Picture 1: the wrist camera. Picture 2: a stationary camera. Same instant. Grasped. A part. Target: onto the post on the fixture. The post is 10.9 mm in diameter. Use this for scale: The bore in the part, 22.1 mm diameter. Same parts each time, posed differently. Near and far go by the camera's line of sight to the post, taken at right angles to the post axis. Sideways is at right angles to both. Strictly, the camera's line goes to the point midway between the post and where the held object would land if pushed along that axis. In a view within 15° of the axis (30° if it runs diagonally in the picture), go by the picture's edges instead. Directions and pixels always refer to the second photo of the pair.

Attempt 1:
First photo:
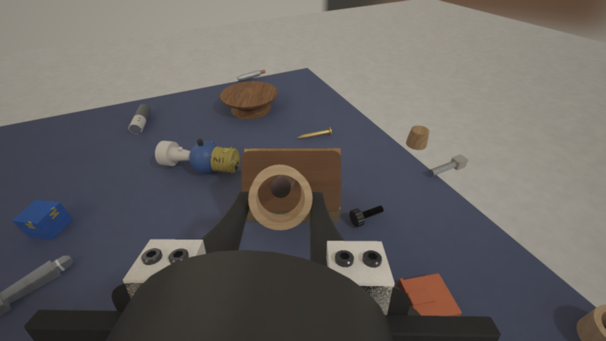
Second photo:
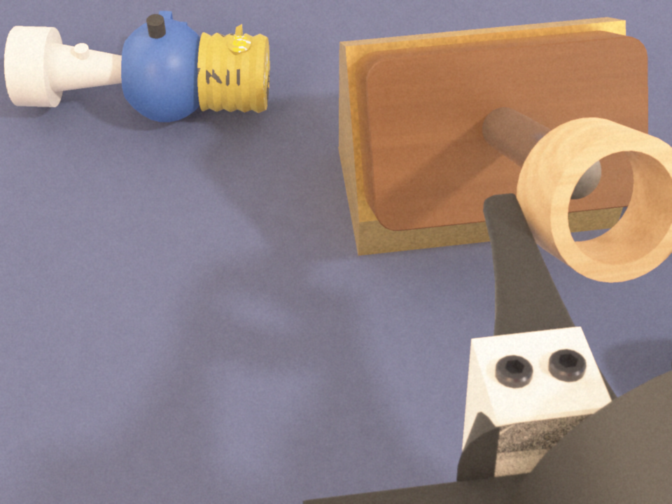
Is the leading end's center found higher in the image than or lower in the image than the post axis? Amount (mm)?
lower, 2.2 mm
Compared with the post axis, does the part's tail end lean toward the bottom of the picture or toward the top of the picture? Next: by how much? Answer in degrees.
down, 1.2°
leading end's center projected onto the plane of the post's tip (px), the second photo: (576, 183)

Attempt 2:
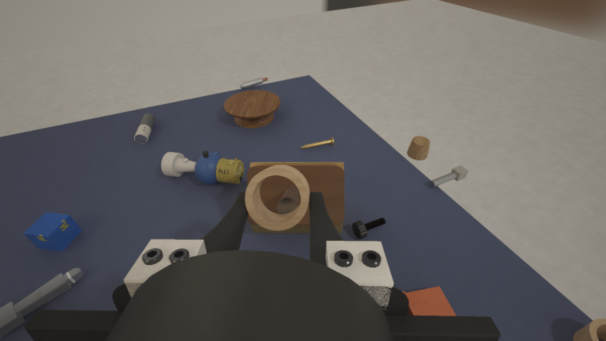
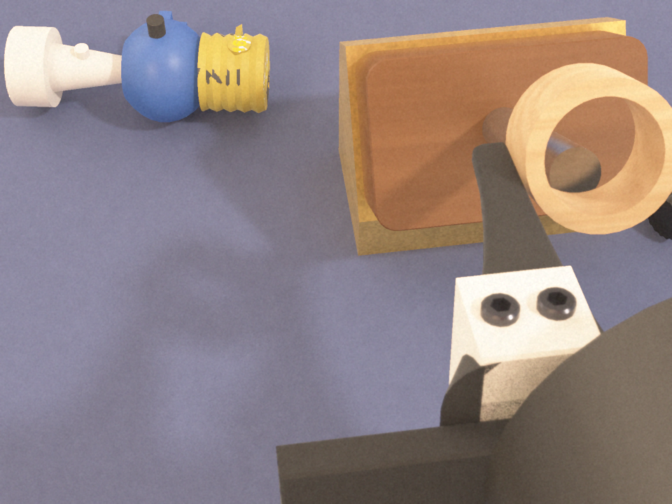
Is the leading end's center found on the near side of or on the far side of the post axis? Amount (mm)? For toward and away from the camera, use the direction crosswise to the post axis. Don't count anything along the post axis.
near side, 7.1 mm
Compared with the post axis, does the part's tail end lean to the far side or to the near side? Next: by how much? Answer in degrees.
near side, 0.5°
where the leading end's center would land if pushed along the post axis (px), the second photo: (563, 129)

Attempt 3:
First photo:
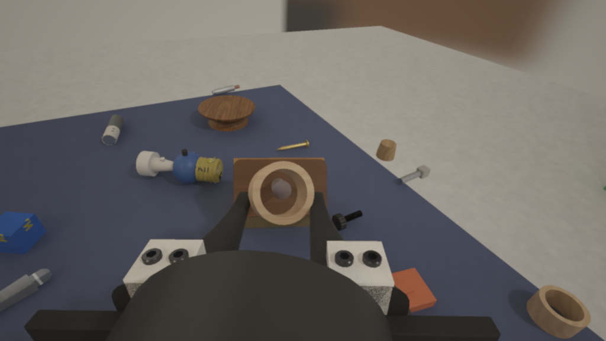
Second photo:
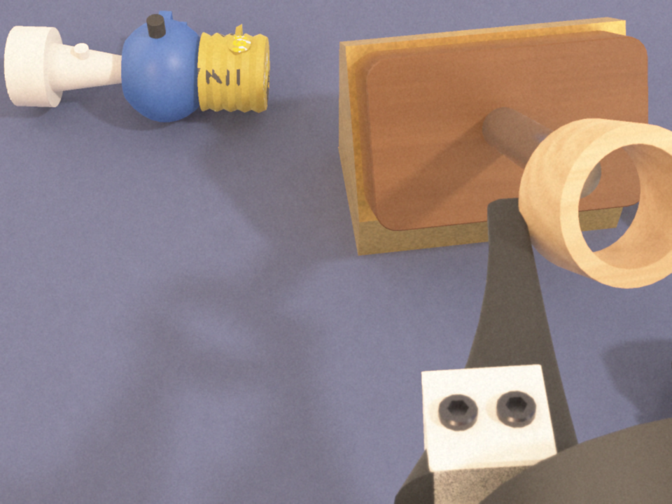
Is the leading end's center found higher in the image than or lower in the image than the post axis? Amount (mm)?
lower, 0.4 mm
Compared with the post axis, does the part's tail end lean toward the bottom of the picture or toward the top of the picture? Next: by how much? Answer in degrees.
up, 5.1°
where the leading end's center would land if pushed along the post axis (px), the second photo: (558, 175)

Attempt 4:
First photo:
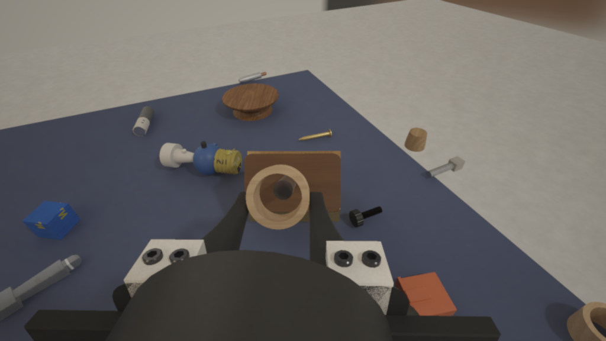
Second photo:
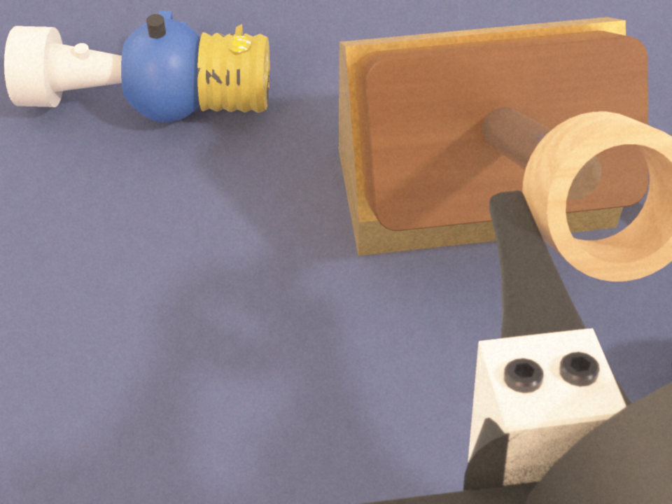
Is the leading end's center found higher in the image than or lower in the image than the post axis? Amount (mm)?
0.0 mm
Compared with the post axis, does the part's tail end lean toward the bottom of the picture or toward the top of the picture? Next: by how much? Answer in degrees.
0.0°
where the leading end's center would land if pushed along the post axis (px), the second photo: (575, 173)

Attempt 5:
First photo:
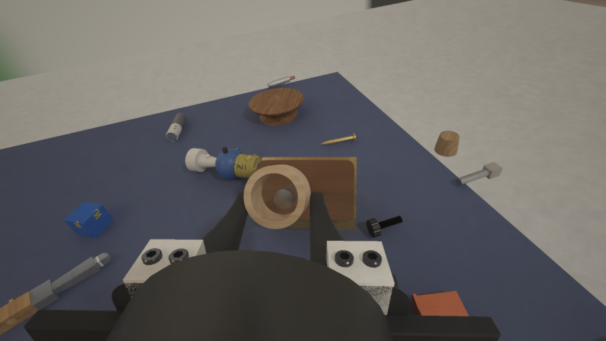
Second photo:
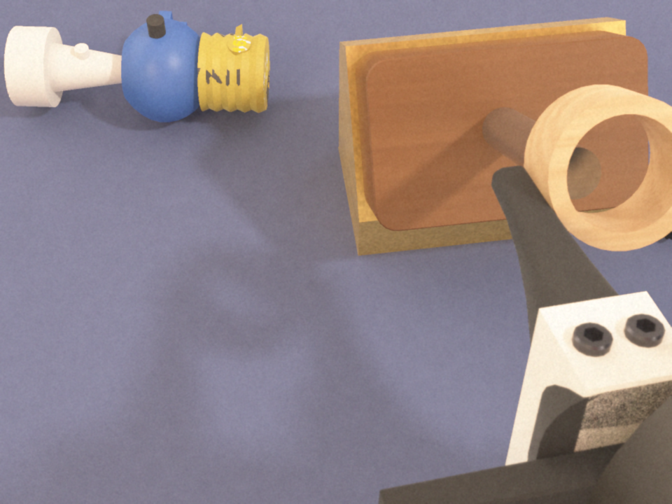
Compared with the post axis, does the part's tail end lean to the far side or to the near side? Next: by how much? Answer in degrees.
near side, 0.4°
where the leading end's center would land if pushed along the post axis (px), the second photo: (582, 150)

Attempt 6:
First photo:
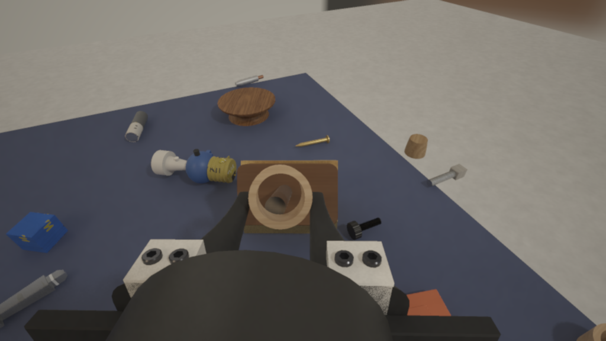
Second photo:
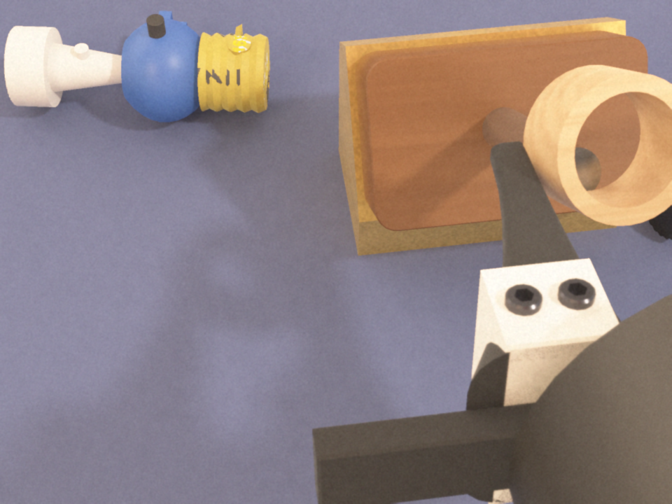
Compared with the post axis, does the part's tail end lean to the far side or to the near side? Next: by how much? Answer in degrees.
far side, 5.6°
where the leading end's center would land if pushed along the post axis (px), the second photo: (587, 135)
